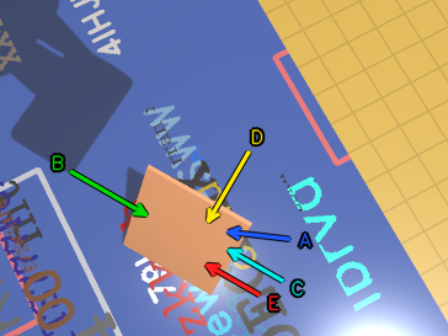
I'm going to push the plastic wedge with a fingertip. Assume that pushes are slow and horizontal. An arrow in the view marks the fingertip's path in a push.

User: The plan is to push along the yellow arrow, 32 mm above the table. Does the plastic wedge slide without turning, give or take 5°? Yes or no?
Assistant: No
